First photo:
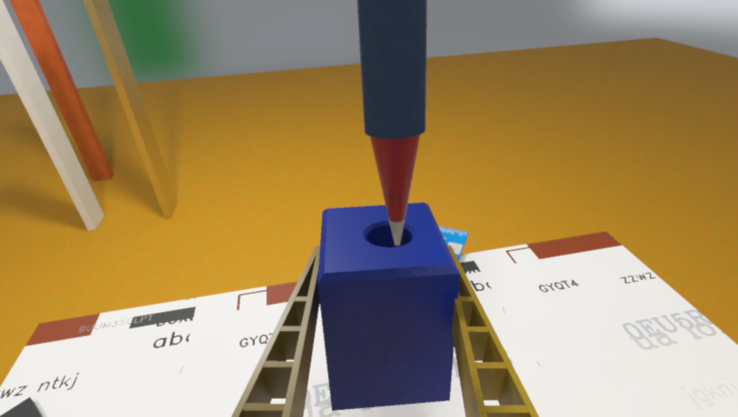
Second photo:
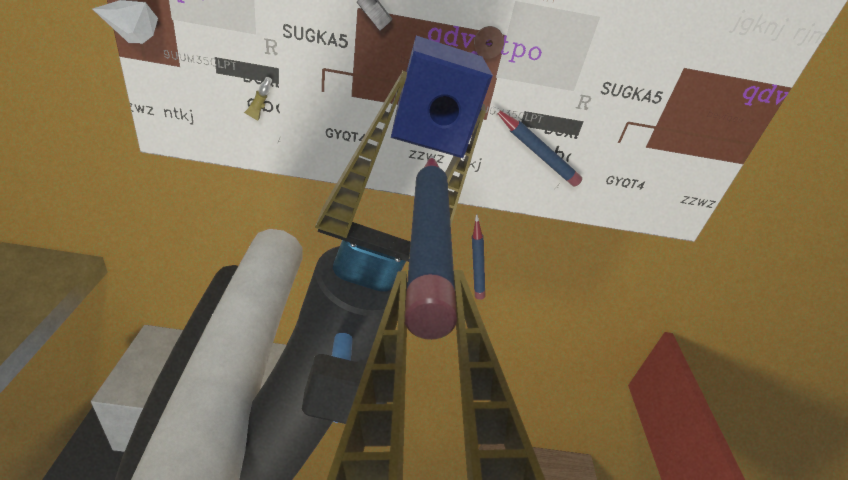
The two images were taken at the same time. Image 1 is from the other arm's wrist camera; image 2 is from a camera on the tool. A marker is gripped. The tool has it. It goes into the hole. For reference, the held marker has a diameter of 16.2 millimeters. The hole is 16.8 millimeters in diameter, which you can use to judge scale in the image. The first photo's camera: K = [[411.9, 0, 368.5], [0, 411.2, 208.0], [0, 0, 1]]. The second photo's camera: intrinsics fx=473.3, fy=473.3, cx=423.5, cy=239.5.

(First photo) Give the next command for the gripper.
Shift the marker 2.7 mm to the left and 24.1 mm further from the camera. Then slide it straight in.
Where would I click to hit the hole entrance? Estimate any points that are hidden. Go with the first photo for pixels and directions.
(389, 233)
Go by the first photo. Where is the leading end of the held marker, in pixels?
(397, 244)
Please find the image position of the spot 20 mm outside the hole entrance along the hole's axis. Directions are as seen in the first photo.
(388, 183)
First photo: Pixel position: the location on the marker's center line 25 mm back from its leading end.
(395, 167)
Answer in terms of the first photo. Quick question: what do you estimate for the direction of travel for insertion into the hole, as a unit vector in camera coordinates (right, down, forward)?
[0.04, 0.89, 0.45]
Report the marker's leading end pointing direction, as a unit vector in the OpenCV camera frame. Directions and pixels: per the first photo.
[0.05, 0.90, 0.44]
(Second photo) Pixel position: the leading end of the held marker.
(431, 156)
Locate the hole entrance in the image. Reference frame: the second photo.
(444, 111)
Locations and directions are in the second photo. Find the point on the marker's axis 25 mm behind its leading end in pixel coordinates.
(431, 173)
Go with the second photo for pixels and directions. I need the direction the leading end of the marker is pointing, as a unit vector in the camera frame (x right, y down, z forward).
[0.02, -0.50, 0.87]
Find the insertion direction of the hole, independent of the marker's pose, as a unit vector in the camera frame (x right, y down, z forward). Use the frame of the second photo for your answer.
[0.01, -0.51, 0.86]
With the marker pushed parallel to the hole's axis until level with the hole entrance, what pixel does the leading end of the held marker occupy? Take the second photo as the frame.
(431, 150)
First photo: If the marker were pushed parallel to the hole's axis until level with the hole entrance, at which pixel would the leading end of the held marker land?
(397, 271)
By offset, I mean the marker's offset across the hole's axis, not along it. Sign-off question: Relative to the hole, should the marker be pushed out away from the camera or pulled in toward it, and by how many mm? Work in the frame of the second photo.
In toward the camera, 22.6 mm
